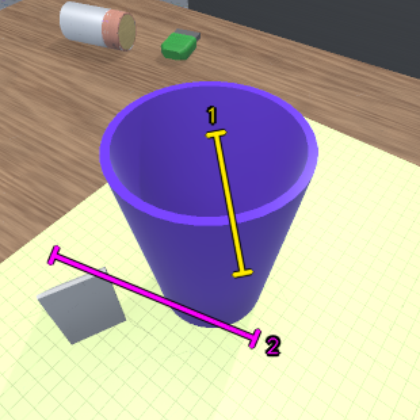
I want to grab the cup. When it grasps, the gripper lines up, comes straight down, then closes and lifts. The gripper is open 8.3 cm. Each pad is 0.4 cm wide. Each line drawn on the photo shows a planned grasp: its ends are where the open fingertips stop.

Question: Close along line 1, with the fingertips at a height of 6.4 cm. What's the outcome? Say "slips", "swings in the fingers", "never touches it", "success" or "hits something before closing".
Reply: hits something before closing
